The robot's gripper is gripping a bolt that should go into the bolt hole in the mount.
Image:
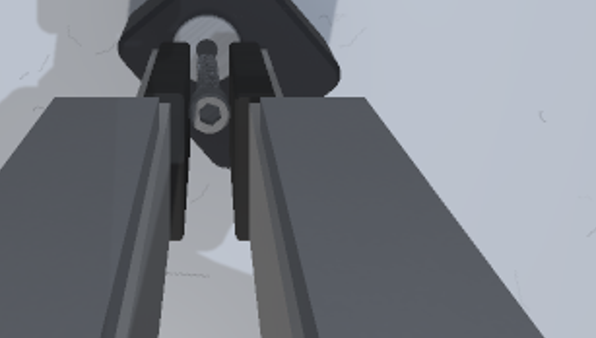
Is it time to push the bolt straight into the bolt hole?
Yes. It's lined up and straight, so push it straight in.
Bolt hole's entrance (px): [206, 49]
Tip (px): [206, 63]
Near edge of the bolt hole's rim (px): [207, 39]
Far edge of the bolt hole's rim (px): [206, 60]
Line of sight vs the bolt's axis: 21.0 deg
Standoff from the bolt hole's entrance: 10.2 mm
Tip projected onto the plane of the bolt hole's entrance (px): [206, 50]
